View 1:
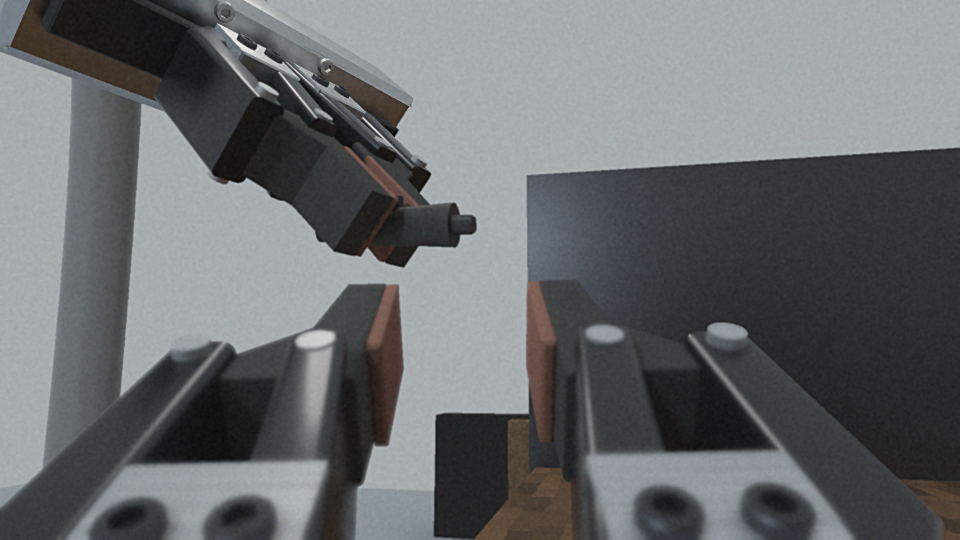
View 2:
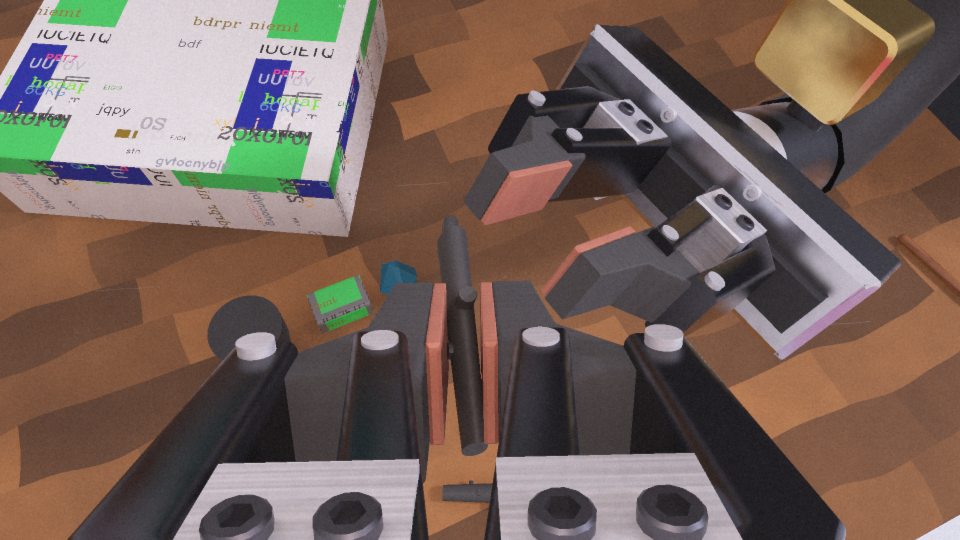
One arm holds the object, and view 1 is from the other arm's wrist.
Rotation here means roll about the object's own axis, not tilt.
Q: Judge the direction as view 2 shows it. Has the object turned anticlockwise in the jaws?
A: No
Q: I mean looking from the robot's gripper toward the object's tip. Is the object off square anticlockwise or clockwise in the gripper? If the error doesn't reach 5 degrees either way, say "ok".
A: Clockwise
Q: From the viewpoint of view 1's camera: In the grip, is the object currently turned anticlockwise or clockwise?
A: Anticlockwise
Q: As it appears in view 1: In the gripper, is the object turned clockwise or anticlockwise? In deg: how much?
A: 13 degrees anticlockwise
